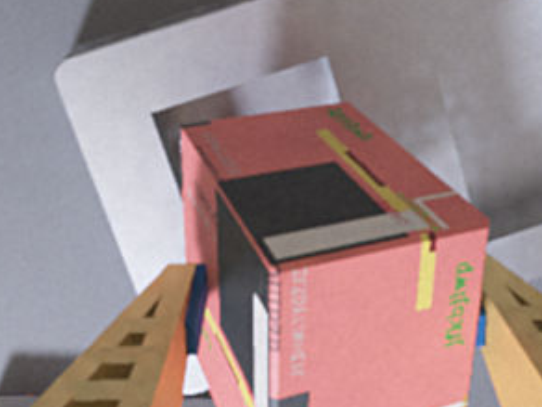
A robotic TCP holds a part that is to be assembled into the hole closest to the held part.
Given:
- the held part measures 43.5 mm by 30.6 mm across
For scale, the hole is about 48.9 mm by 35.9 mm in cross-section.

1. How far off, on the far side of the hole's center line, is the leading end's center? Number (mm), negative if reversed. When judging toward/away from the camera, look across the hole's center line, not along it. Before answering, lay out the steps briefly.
Leading end at (265, 221), hole at (275, 197)
Gap along the axis ≈ 15.8 mm
Pushed straight in, it lands at (259, 192)
Its miss has a component of 8.5 px nearer to the camera
Scale that way ≈ 4.69 px/mm
Offset = 8.5 / 4.69 = 1.8 mm
Answer: -1.8
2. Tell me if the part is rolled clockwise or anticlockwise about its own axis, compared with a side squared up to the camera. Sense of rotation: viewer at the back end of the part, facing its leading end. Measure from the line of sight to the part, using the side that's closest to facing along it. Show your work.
Across its leading end, its midline runs from (187, 236) to (338, 207)
Square to the camera, that would run from (199, 268) to (329, 175)
So it's rolled about 30° clockwise
Answer: Clockwise
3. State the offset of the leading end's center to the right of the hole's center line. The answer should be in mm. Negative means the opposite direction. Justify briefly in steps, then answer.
Leading end at (265, 221), hole at (275, 197)
Gap along the axis ≈ 15.8 mm
Pushed straight in, it lands at (259, 192)
Its miss has a component of 14.8 px to the left
Scale that way ≈ 4.97 px/mm
Offset = 14.8 / 4.97 = 3.0 mm
Answer: -3.0
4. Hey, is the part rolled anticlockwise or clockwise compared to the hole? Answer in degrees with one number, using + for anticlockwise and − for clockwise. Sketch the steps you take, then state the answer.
Across its leading end, its midline runs from (187, 236) to (338, 207)
Matched to the hole, that would run from (191, 254) to (336, 190)
So it's rolled about 15° clockwise
Answer: -15
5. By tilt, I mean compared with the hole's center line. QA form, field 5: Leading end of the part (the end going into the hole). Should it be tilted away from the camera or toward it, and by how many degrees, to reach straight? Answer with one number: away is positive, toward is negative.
12°
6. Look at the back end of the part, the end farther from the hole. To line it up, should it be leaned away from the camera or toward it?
Toward it
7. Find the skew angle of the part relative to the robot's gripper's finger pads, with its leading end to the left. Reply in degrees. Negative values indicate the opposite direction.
20
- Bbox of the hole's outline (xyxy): [150, 56, 391, 329]
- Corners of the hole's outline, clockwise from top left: (150, 113), (326, 56), (391, 275), (228, 329)
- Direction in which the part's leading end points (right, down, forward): [-0.37, -0.36, 0.85]
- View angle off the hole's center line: 20°
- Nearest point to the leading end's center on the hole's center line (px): (283, 226)
